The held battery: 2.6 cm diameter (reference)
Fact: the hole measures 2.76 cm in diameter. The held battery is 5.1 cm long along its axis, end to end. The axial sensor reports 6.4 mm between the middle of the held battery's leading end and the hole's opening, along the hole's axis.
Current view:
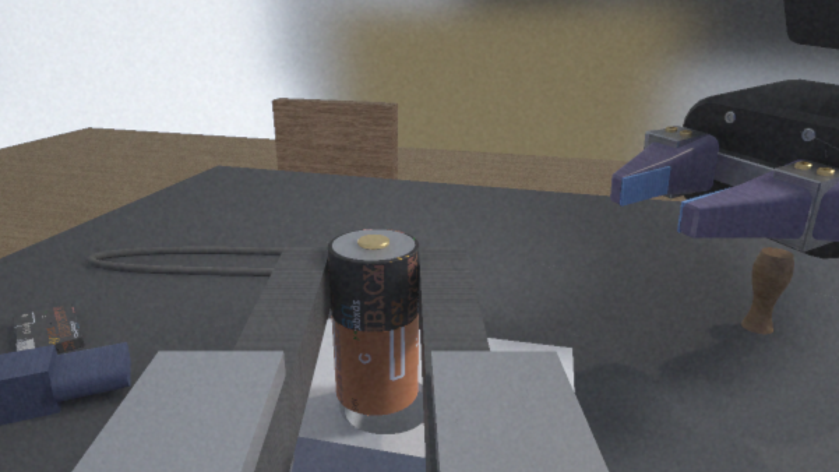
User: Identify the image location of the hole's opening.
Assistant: (386, 402)
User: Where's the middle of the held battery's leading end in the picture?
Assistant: (377, 390)
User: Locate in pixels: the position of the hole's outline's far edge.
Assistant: (386, 378)
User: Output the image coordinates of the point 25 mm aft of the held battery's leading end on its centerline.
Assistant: (375, 321)
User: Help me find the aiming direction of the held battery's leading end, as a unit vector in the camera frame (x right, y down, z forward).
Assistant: [0.00, 0.92, 0.40]
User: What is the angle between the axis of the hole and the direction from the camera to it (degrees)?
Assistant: 53
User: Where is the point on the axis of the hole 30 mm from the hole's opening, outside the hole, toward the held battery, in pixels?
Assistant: (385, 322)
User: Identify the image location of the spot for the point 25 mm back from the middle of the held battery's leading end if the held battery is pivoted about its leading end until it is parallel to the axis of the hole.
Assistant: (375, 321)
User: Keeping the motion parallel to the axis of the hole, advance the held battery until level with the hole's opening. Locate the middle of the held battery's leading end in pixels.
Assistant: (377, 406)
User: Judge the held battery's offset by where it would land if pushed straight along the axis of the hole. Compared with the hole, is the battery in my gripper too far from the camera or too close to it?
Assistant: It's too close to the camera.
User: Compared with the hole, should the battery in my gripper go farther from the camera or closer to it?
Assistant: It should go farther from the camera.
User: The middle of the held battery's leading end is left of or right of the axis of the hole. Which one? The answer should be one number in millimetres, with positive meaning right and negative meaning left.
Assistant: -3.0
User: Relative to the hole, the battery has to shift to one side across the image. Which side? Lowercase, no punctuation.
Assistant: right
